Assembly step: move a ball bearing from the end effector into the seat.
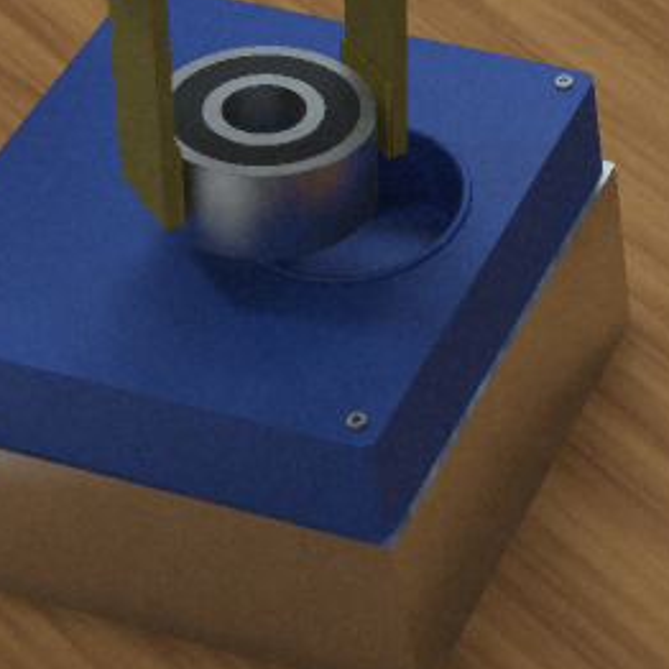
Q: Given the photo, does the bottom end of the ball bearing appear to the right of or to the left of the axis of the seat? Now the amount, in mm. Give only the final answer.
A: Left, 17 mm
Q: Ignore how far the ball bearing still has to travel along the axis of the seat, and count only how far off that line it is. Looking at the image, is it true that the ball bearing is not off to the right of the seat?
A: Yes
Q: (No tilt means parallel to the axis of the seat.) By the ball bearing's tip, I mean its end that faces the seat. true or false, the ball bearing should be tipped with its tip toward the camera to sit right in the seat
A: false
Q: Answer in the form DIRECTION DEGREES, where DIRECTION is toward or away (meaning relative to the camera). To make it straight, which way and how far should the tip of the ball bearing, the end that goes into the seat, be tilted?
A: away 4
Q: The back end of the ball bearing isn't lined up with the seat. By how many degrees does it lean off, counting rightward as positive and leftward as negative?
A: +8°
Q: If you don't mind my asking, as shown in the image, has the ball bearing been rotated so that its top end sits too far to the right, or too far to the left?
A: Its top end sits 8° too far to the right.
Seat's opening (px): (352, 196)
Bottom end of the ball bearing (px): (266, 191)
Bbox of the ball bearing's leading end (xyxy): [155, 127, 377, 260]
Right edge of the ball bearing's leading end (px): (376, 182)
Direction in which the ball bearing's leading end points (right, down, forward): [-0.08, 0.79, 0.61]
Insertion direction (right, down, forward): [0.03, 0.73, 0.69]
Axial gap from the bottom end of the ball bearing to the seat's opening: 6 mm
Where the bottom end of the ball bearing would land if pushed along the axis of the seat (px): (271, 212)
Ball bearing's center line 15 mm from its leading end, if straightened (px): (255, 137)
